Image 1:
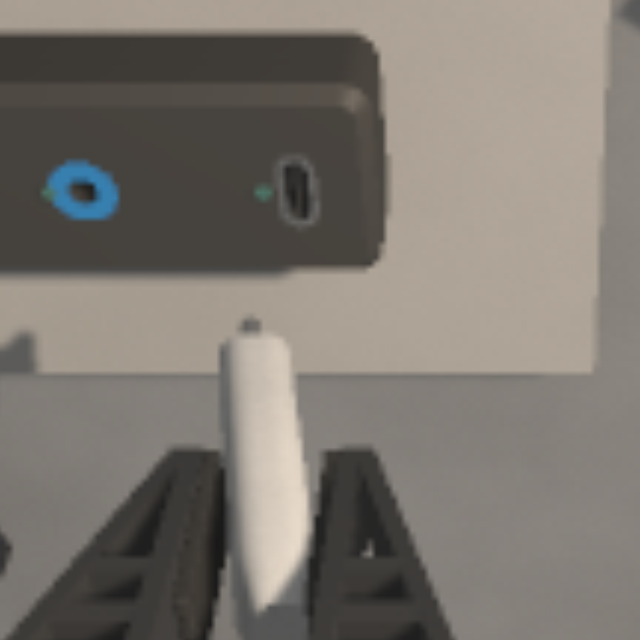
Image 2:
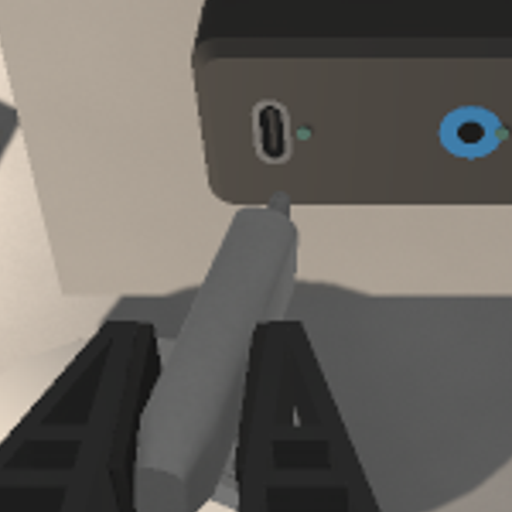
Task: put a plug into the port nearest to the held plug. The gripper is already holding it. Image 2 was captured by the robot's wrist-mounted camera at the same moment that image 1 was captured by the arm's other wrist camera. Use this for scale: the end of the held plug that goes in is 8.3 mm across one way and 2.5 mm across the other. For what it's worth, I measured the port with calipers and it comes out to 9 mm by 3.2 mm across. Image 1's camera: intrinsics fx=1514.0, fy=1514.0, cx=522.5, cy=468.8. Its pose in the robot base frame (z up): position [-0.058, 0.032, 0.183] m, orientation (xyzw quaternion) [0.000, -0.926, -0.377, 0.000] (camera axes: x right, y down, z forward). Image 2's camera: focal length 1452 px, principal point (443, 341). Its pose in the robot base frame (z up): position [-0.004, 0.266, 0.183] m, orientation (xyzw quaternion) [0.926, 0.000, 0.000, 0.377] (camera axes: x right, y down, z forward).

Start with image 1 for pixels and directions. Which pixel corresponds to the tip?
(250, 343)
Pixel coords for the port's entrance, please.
(297, 191)
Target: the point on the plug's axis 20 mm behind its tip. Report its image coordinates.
(261, 454)
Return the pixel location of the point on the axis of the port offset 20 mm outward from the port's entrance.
(279, 285)
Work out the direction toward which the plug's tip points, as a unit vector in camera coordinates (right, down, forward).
[-0.19, -0.68, 0.71]
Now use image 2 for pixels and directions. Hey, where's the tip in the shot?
(280, 215)
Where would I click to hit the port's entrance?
(272, 132)
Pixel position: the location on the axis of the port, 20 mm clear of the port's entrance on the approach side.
(259, 223)
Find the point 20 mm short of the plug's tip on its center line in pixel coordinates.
(235, 322)
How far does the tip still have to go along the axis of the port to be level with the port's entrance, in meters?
0.025 m
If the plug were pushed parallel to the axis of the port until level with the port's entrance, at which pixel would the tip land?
(295, 101)
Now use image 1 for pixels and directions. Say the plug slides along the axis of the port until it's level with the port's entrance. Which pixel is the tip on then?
(274, 224)
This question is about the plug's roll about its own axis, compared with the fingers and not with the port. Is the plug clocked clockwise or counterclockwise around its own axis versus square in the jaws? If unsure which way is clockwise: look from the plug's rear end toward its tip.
Clockwise
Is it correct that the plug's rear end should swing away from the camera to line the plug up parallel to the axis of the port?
Yes
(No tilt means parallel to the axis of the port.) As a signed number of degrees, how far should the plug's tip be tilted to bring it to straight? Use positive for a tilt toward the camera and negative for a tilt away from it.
+3°
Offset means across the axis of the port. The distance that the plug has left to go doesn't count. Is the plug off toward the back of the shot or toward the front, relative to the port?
Toward the back
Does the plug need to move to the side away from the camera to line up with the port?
No
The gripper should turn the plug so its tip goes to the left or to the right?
So the tip goes to the right.
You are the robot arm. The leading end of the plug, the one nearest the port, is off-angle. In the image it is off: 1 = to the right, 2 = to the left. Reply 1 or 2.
2
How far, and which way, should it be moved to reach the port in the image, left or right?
2 mm right
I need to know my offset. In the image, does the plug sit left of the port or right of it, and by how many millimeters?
Left of it, 2 mm
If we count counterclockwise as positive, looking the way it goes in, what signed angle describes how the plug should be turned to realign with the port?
7°
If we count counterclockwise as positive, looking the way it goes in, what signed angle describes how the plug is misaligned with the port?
-7°
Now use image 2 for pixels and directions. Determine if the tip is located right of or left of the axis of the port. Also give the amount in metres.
0.003 m right
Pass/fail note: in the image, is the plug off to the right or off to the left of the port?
Off to the right
